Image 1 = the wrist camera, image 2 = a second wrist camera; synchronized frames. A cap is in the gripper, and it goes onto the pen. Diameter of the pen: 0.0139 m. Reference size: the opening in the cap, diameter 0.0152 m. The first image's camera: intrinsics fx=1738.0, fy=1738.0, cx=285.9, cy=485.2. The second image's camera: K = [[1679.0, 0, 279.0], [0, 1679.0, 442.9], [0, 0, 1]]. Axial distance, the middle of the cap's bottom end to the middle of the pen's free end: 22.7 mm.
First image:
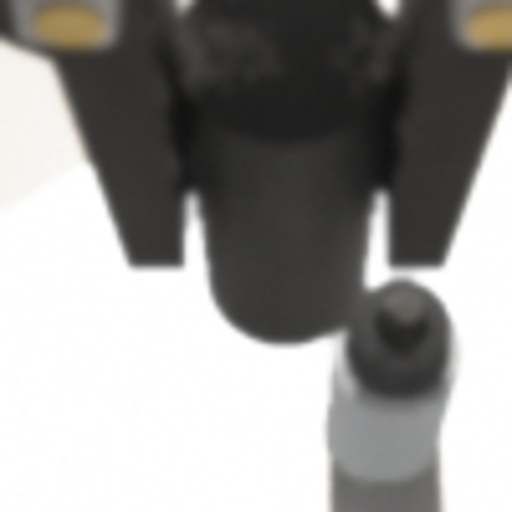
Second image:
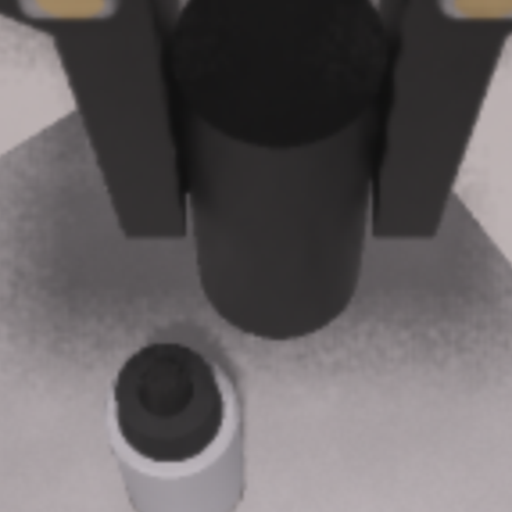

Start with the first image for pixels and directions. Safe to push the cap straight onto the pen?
Not yet. Shift the cap 13.7 mm to the right and 6.9 mm away from the viewer. Then guide it straight on.
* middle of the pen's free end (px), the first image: (405, 305)
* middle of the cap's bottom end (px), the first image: (286, 273)
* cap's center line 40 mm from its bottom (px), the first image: (286, 87)
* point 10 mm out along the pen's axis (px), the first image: (412, 272)
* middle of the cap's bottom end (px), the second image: (279, 263)
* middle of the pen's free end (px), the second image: (161, 376)
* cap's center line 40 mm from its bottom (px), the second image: (279, 89)
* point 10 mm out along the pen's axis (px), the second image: (155, 349)
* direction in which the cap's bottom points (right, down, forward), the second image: [0.00, 0.27, 0.96]
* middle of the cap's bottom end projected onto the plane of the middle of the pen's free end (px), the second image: (280, 333)
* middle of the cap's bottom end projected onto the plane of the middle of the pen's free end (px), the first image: (285, 348)
